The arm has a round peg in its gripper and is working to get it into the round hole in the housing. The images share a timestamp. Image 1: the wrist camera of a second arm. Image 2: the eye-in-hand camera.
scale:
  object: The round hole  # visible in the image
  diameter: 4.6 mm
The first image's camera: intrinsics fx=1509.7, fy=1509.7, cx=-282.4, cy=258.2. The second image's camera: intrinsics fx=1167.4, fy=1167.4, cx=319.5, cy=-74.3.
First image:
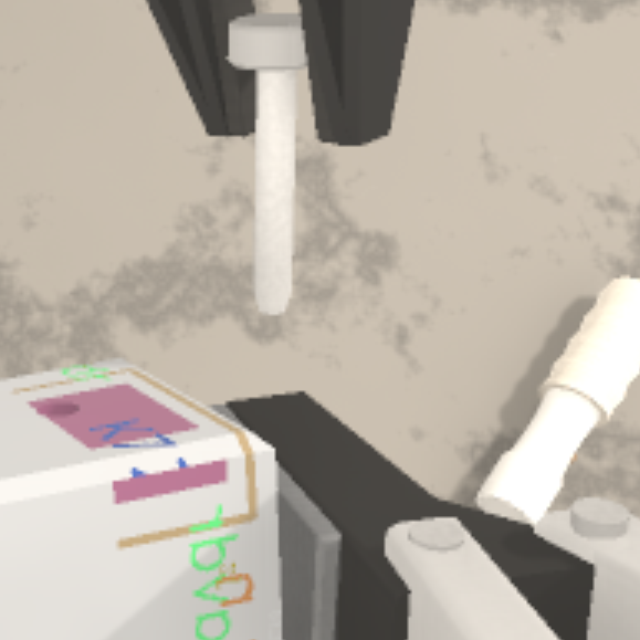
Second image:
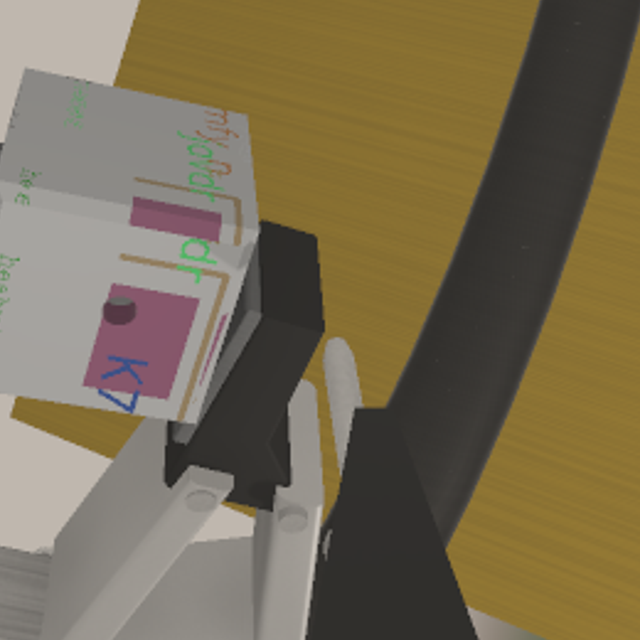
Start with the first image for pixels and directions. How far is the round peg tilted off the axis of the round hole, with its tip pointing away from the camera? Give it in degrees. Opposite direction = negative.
4
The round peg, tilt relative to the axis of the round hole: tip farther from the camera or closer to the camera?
Farther
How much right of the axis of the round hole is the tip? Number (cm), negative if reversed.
2.34
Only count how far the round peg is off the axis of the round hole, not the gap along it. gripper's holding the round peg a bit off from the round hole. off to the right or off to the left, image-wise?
to the right
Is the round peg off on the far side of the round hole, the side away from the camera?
Yes
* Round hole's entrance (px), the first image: [57, 409]
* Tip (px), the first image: [272, 310]
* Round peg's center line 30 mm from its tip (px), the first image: [277, 46]
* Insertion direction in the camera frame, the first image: [0.13, 0.97, 0.21]
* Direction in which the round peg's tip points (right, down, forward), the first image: [0.09, 0.95, 0.29]
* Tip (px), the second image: [336, 345]
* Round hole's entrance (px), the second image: [119, 310]
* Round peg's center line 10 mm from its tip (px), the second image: [346, 405]
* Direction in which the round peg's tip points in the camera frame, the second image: [-0.11, -0.42, 0.90]
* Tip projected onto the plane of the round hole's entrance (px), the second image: [331, 319]
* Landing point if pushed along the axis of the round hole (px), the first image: [274, 353]
